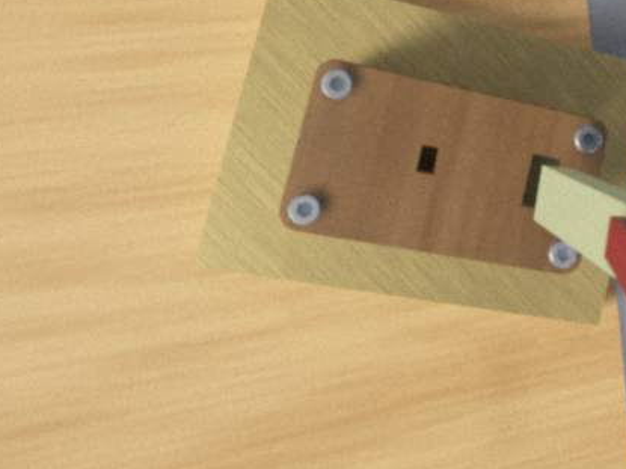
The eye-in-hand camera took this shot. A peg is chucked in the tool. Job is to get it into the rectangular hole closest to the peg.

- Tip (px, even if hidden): (553, 193)
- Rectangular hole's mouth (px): (543, 183)
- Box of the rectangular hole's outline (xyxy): [520, 153, 566, 212]
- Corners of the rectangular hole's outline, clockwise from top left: (532, 153), (566, 160), (554, 212), (520, 205)
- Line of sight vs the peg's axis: 24°
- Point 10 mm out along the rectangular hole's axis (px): (553, 189)
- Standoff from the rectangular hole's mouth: 11.1 mm
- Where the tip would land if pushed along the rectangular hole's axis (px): (543, 185)
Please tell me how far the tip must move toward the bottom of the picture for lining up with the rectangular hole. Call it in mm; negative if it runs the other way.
-0.7
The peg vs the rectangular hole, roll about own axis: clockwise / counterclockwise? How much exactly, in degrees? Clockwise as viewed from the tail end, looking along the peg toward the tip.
4° counterclockwise
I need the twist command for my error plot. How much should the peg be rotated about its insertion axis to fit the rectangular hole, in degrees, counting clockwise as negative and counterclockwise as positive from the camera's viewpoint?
-4°
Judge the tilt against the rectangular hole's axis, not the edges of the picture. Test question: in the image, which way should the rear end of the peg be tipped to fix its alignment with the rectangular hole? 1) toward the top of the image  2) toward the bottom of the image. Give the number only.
1
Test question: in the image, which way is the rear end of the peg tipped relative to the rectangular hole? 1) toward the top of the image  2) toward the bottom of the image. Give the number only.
2
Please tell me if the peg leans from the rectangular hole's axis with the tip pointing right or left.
Left
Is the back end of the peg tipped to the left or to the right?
right
